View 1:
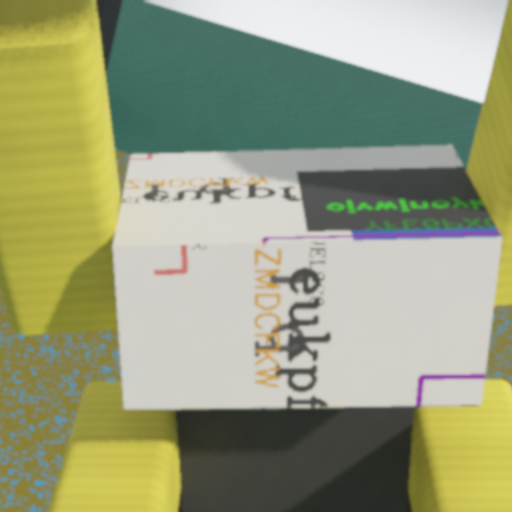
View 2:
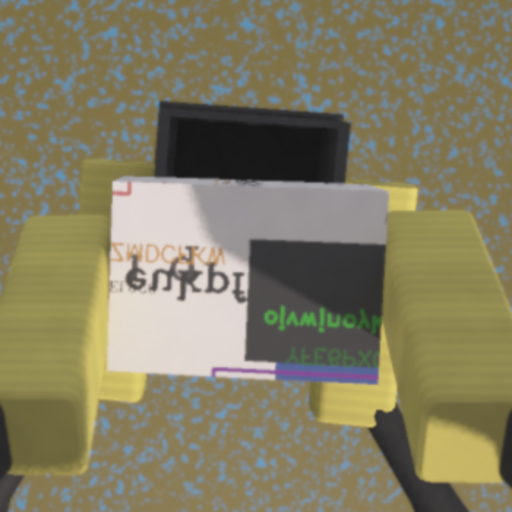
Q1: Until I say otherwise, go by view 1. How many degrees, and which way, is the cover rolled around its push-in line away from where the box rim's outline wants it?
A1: 3° counterclockwise.

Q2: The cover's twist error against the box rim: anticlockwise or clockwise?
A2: The twist error is anticlockwise.

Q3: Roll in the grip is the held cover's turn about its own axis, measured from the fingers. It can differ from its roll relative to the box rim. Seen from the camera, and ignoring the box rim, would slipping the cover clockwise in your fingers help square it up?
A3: No

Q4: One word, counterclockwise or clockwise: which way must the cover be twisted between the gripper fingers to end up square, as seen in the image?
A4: counterclockwise

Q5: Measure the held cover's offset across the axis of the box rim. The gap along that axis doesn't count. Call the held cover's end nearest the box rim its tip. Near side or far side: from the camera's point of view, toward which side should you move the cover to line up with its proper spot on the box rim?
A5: Far side

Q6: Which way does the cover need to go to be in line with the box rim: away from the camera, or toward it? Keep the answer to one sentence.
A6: It needs to go away from the camera.
